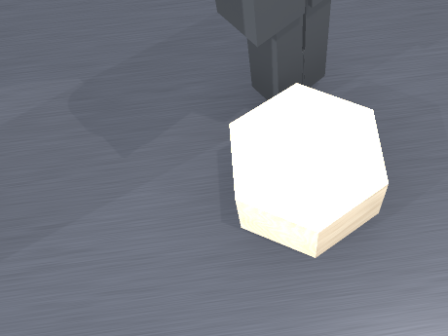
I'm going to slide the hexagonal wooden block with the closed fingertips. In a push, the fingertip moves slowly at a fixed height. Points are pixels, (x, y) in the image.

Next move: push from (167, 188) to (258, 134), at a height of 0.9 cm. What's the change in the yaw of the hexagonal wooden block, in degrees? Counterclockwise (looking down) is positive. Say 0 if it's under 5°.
-36
